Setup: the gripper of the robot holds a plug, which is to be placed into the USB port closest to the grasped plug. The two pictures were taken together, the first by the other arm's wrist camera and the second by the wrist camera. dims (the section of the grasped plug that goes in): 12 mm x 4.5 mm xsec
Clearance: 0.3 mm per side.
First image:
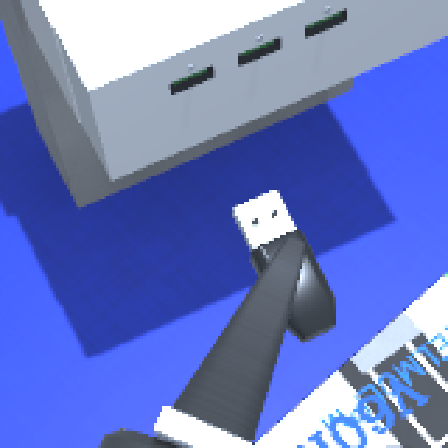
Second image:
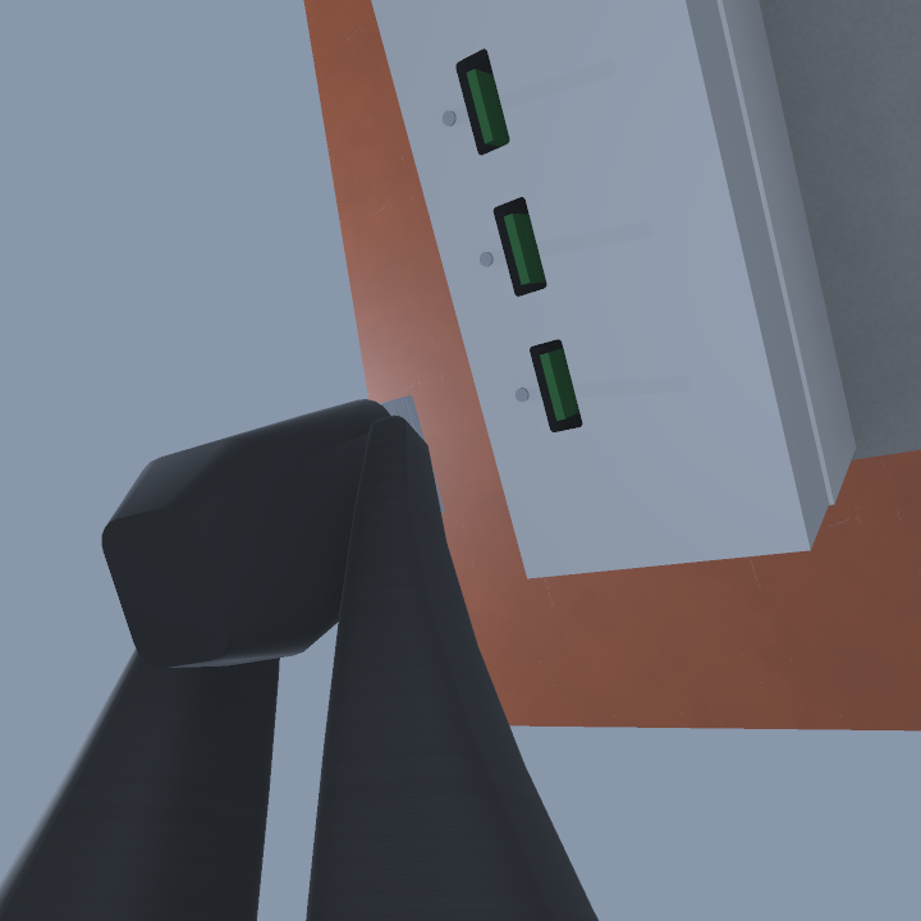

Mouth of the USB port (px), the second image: (555, 386)
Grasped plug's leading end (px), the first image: (254, 201)
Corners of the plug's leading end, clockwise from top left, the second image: (372, 405), (412, 394), (446, 512), (405, 520)

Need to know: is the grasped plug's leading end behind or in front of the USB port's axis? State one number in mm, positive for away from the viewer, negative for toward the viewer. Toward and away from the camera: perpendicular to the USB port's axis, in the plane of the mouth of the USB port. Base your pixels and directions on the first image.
0.5
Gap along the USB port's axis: 39.2 mm
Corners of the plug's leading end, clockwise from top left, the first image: (233, 207), (276, 188), (274, 195), (232, 213)

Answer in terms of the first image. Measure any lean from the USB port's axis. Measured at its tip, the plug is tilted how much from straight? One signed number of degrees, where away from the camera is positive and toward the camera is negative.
-12°
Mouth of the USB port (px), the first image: (191, 80)

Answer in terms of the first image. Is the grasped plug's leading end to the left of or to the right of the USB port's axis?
Left
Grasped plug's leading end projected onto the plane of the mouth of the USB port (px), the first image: (188, 84)
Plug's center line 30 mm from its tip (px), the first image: (306, 307)
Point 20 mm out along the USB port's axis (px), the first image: (225, 139)
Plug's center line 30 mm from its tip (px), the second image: (238, 549)
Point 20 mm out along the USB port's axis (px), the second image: (489, 412)
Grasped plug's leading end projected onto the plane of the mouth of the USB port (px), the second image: (563, 393)
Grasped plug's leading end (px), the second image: (409, 458)

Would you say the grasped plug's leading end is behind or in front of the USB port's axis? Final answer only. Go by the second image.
In front

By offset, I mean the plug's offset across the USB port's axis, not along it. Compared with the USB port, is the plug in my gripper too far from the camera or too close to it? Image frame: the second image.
It's too close to the camera.
